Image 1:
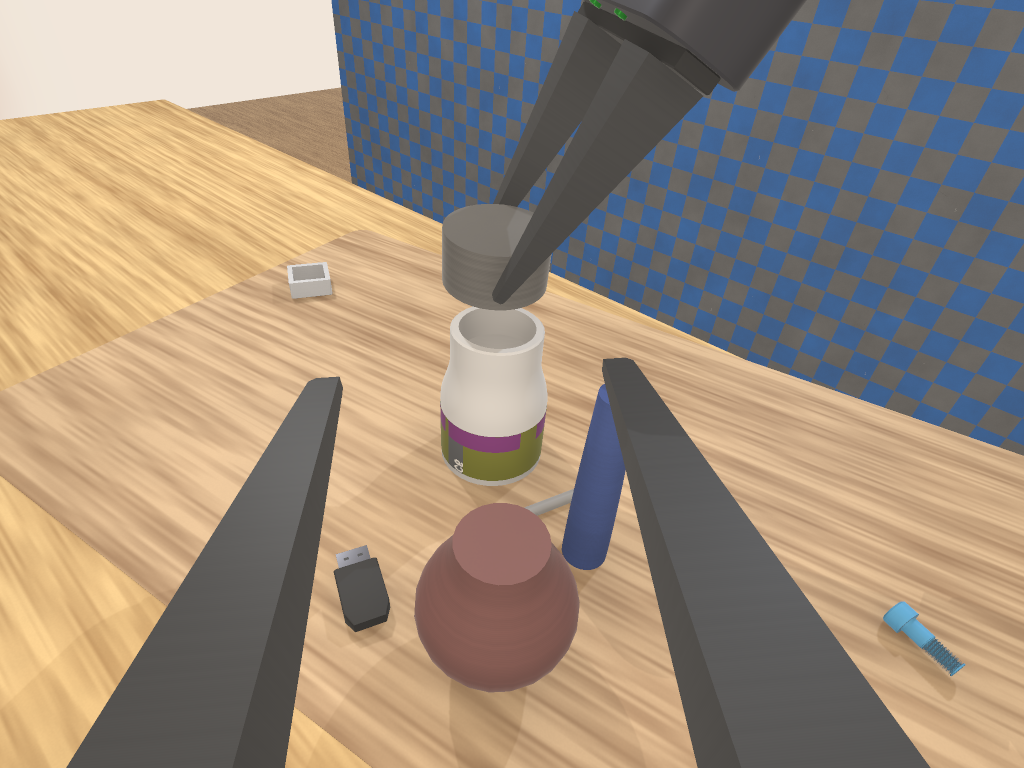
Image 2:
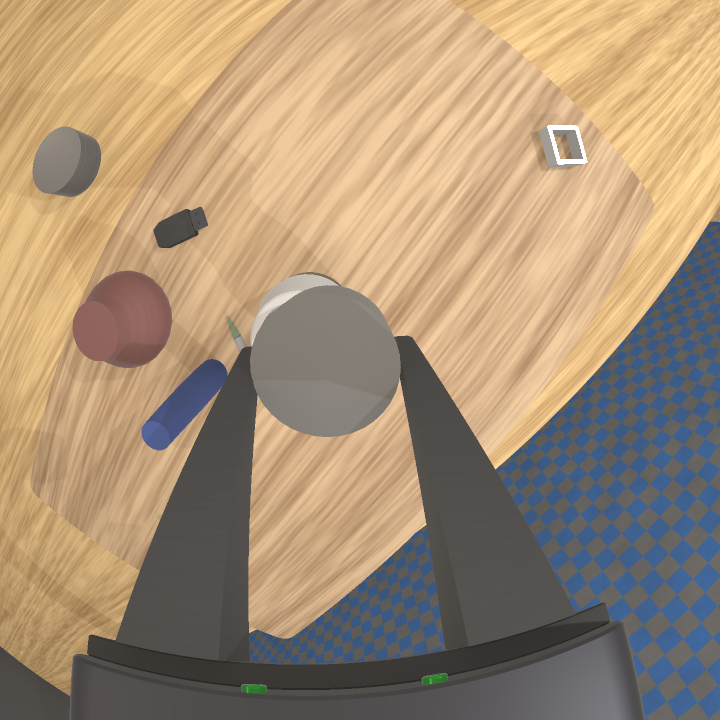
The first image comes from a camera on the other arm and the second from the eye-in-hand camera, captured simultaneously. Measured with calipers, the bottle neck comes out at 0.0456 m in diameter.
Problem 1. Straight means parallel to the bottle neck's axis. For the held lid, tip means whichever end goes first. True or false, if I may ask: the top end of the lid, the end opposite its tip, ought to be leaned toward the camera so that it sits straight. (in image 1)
False
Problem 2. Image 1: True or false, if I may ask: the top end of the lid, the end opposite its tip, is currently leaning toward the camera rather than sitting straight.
True
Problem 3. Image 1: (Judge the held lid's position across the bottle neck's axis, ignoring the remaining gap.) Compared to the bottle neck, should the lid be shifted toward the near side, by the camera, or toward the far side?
Toward the near side, 13 mm.
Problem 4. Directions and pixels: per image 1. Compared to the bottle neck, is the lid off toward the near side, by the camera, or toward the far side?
Toward the far side, 13 mm.
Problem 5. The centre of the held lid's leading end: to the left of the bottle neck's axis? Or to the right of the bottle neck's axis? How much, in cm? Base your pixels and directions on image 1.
Left, 0.2 cm
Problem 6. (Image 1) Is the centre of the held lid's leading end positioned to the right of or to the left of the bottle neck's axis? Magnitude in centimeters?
Left, 0.2 cm
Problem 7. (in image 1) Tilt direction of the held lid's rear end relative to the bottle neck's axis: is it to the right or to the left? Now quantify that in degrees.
Right, 1 degree
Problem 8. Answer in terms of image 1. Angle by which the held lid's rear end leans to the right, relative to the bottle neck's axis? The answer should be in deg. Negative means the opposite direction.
+1
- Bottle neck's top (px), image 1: [497, 326]
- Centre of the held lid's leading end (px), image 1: [494, 280]
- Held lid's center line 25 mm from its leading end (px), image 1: [498, 232]
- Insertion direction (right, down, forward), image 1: [-0.07, 0.78, 0.62]
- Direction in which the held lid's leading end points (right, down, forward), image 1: [-0.09, 0.74, 0.67]
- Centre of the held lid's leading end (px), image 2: [329, 348]
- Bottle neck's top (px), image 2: [300, 342]
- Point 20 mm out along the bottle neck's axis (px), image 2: [295, 353]
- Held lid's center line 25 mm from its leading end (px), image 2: [324, 367]
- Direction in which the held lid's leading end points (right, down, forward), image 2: [0.00, -0.27, 0.96]
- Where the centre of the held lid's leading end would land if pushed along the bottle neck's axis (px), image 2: [329, 338]
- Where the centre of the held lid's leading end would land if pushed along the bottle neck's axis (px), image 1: [493, 312]
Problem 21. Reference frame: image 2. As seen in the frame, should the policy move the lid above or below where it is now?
Below
